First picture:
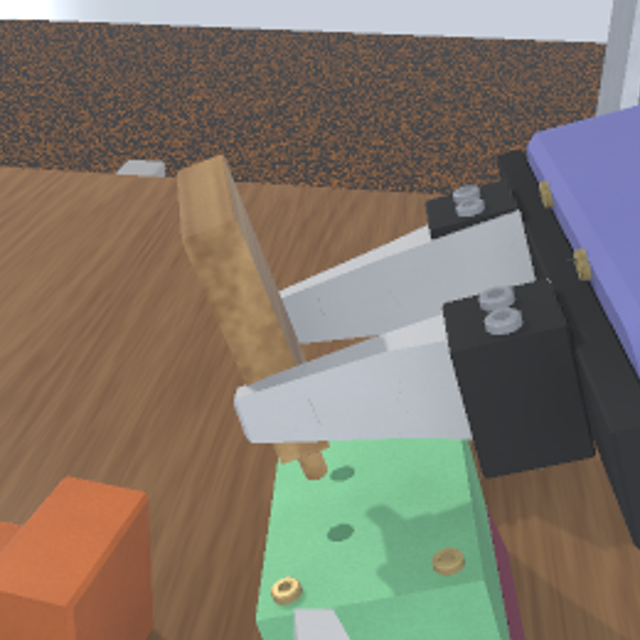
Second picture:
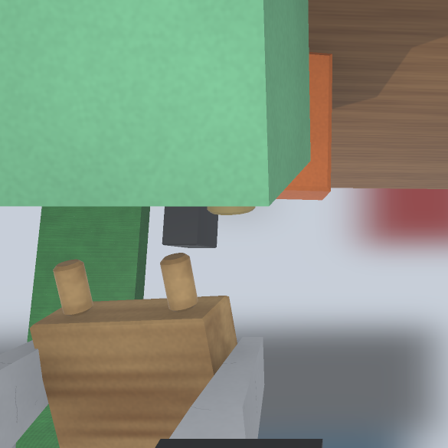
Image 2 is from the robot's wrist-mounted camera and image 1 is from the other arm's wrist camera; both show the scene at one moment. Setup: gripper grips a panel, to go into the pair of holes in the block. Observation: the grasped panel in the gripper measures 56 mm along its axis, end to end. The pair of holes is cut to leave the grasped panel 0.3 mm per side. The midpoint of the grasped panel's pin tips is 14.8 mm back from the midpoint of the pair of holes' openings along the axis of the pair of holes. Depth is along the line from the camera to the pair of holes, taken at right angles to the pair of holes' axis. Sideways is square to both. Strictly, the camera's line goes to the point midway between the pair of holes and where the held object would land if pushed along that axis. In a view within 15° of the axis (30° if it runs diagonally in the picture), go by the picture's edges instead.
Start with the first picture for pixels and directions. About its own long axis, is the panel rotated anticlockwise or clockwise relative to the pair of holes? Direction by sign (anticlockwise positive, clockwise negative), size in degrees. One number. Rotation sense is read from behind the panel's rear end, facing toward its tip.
10

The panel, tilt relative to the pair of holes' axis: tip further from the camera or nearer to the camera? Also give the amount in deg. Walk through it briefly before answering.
Tip at [309, 443]
50 mm back along its center line: [217, 225]
If it were straight, that would be at [230, 209]
The difference has a component of 8.9 px nearer to the camera
At about 1.65 px/mm, that's 8.9 / 1.65 = 5.4 mm
Its rear end leans asin(5.4 / 50) = 6° that way, so its tip points further from the camera
Answer: further, 6 degrees

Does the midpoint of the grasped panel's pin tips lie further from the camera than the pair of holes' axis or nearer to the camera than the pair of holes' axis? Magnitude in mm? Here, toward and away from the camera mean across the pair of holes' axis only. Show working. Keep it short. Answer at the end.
The first picture: tip at [309, 443], pair of holes at [341, 501]
The second picture: tip at [119, 259], pair of holes at [105, 172]
Let g be the gap along the axis, d the offset away from the first picture's camera, and s the offset to the right in the first picture
s ≈ -2.3 mm
In the first picture it looks 12.5 mm out along the axis: 0.83 g + 0.56 d = 12.5
In the second picture it looks 1.2 mm across the axis (right is positive): -0.77 d - 0.64 s = 1.2
Solving: g = 14.8 mm, d = 0.4 mm
Answer: further, 0.4 mm

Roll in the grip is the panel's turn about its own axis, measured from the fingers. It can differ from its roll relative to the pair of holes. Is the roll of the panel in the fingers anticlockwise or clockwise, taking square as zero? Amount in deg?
anticlockwise, 10 degrees

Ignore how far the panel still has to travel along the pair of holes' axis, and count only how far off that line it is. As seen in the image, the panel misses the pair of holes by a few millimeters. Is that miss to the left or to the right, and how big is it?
To the left, 2.3 mm
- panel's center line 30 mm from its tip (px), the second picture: [154, 422]
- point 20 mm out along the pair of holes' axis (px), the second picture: [114, 295]
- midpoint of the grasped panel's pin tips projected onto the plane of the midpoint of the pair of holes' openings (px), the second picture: [113, 170]
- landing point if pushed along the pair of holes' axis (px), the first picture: [330, 504]

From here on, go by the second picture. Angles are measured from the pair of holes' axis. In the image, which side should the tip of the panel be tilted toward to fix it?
Right

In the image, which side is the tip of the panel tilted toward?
Left

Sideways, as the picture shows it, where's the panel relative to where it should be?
Too far right
